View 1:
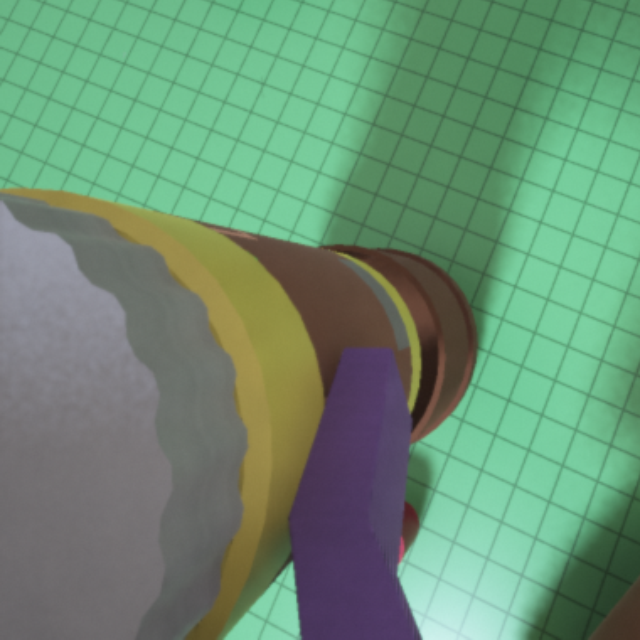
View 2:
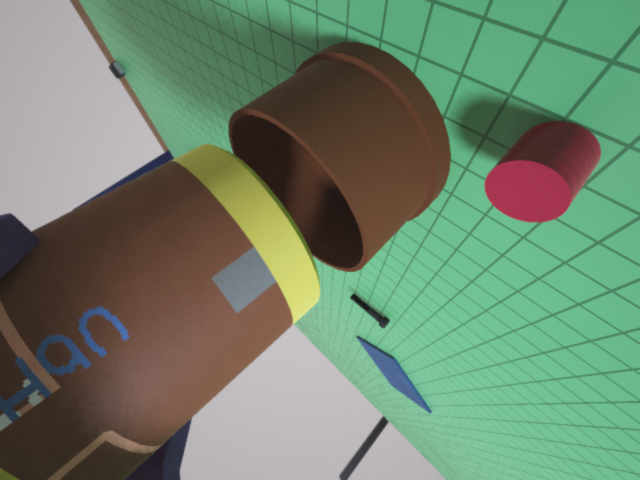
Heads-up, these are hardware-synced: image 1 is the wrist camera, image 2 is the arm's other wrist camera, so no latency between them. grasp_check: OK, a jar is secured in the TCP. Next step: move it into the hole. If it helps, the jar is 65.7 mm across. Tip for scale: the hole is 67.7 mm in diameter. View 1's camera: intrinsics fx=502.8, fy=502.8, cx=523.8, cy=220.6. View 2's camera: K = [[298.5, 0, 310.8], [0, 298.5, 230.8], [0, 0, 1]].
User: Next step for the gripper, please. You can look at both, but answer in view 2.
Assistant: Tilt the jar's tail end 4° down in the image and 3° away from the camera, pivoting on its leading end. Then slide it straight in.
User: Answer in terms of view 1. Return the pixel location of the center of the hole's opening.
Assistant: x=332, y=358
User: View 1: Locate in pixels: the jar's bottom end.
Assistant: x=305, y=366
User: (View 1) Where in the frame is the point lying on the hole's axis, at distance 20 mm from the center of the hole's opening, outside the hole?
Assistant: x=298, y=367
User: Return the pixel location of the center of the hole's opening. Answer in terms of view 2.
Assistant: x=292, y=200
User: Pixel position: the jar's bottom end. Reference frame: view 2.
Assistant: x=258, y=228
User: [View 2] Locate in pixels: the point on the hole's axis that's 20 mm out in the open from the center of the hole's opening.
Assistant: x=251, y=234
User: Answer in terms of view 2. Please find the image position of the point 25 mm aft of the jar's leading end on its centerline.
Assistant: x=197, y=271
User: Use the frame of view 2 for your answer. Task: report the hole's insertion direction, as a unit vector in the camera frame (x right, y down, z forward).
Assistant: [0.70, -0.63, 0.34]
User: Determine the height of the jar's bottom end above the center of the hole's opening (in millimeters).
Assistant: 17
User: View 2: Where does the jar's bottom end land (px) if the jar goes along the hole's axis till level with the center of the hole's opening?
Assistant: x=292, y=200
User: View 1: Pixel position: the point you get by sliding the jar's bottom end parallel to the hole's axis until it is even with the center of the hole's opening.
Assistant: x=332, y=358
